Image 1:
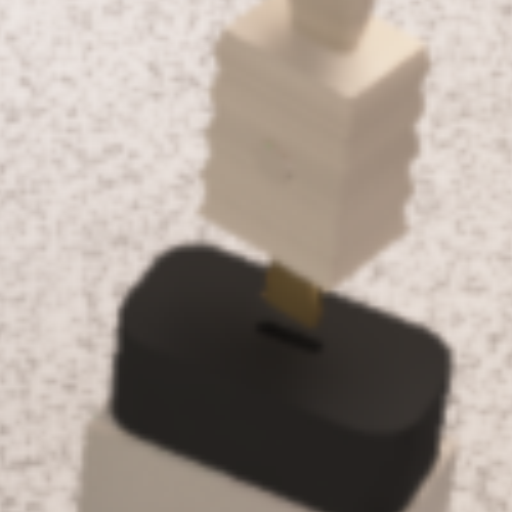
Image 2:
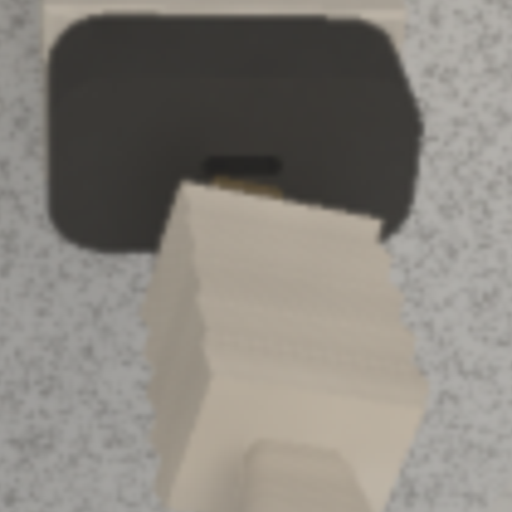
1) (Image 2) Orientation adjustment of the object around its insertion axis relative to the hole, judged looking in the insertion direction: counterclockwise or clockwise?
counterclockwise
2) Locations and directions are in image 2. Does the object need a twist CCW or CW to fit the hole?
It needs a 13° twist CCW.
